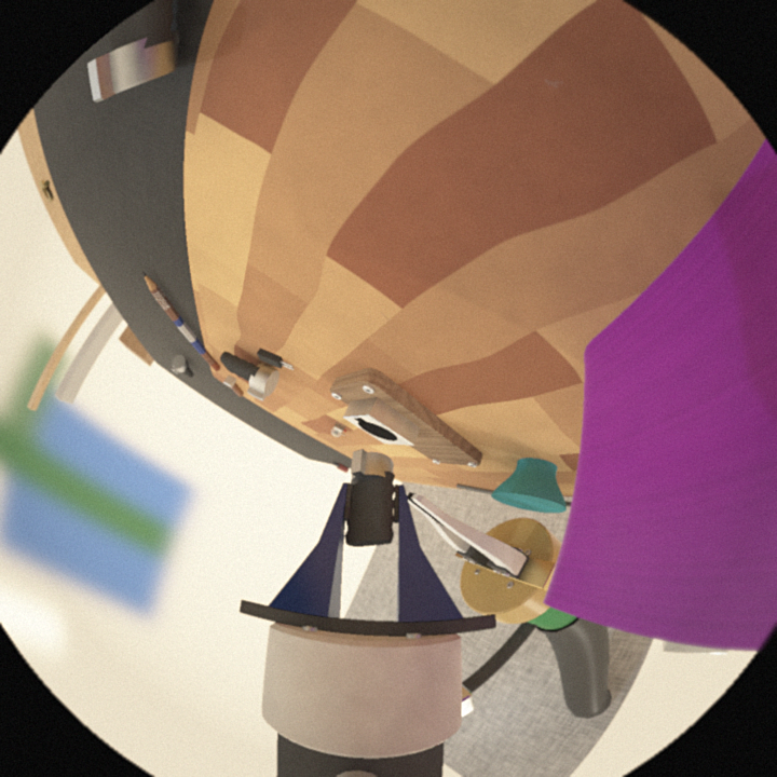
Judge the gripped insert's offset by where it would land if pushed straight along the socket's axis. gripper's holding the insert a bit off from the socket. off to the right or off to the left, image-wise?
to the right
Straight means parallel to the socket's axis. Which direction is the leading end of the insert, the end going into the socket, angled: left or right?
left
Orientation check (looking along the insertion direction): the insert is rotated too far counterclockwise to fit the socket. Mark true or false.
False
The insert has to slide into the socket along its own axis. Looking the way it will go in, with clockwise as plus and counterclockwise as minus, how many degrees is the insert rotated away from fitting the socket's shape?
+14°
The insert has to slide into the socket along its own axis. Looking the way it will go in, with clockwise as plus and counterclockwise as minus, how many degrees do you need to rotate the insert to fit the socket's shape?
-14°
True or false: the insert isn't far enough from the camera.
True
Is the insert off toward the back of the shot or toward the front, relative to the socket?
Toward the front
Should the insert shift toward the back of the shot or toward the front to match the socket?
Toward the back
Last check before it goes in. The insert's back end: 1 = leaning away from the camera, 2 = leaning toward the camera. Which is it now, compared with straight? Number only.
2
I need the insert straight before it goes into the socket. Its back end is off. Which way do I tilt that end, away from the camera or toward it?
Away from the camera.
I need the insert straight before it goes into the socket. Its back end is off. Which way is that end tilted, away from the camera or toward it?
Toward the camera.
